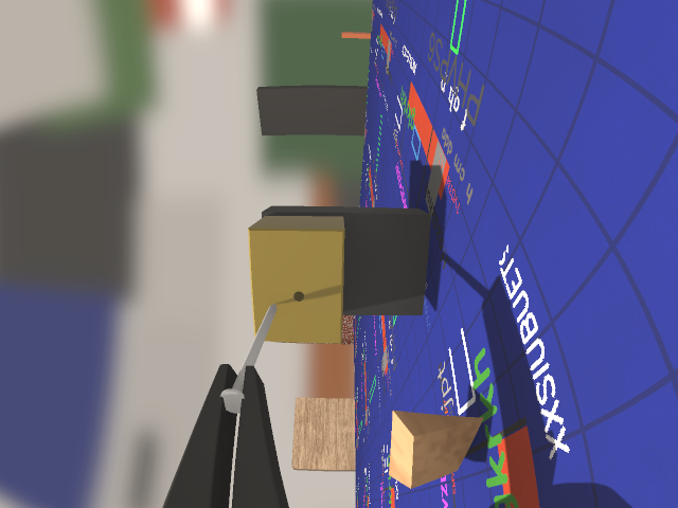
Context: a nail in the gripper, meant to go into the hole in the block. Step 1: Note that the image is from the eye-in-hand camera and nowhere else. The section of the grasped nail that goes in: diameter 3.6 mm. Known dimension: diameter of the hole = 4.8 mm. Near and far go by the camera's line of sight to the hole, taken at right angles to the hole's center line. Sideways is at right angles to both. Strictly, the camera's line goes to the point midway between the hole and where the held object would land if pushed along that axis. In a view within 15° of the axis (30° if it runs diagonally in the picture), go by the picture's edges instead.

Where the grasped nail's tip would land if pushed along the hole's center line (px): (274, 304)
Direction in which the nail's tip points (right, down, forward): [0.00, -0.25, 0.97]

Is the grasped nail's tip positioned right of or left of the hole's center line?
Left
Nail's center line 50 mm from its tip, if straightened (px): (249, 363)
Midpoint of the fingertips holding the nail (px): (243, 372)

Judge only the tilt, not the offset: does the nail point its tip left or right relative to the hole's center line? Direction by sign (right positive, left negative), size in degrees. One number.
0.1
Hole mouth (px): (298, 296)
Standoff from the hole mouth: 0 mm

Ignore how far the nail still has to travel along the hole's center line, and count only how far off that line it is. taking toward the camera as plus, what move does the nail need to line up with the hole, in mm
+8 mm

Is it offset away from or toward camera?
Away
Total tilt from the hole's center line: 0.1°
